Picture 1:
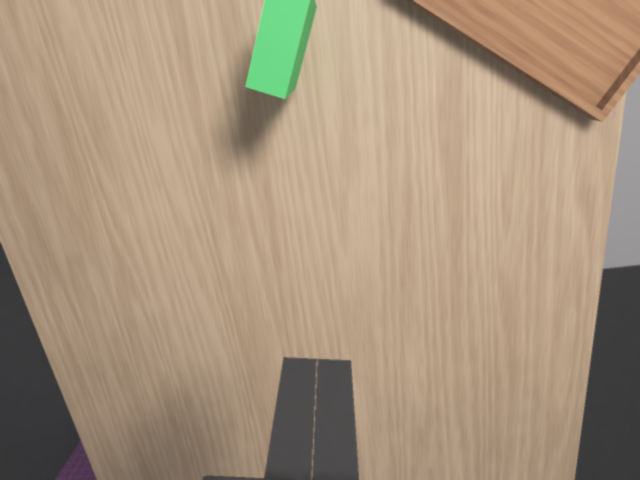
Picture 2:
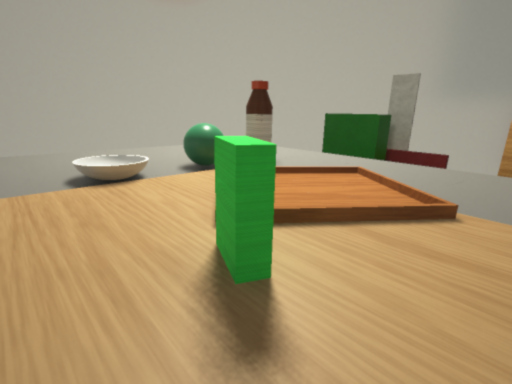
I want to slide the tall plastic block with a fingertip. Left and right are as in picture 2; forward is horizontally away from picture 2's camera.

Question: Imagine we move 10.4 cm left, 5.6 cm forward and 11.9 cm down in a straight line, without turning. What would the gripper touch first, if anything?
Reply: Nothing
